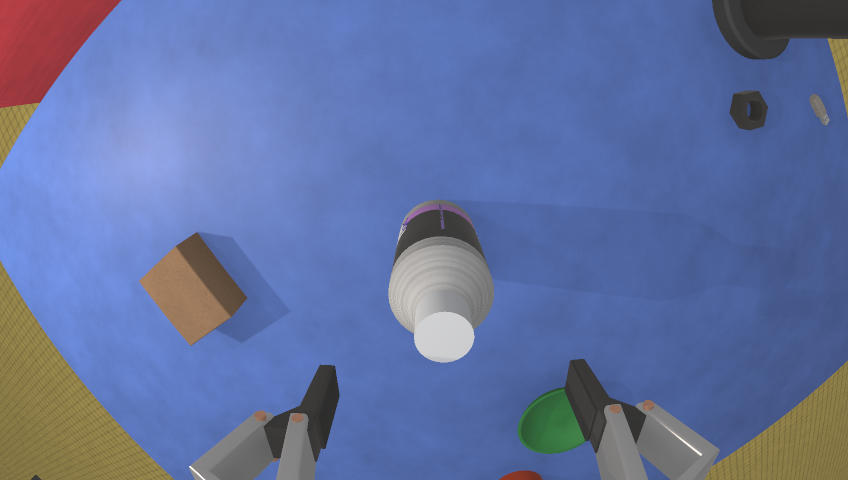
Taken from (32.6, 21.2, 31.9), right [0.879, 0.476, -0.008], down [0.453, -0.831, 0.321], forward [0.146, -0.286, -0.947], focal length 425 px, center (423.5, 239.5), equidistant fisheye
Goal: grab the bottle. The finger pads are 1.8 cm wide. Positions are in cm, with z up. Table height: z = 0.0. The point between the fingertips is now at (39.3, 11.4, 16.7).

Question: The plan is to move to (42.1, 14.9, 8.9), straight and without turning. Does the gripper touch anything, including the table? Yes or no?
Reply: Yes

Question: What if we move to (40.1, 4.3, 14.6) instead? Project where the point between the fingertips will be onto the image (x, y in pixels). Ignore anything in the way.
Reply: (400, 447)

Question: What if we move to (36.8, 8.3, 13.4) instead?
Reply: (381, 365)

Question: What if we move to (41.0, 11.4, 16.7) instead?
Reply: (485, 394)

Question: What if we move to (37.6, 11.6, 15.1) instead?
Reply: (423, 344)

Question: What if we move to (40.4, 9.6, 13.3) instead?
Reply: (451, 374)

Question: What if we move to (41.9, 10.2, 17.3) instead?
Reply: (489, 426)

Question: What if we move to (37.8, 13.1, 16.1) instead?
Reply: (443, 331)

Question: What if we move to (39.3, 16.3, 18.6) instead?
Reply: (524, 317)
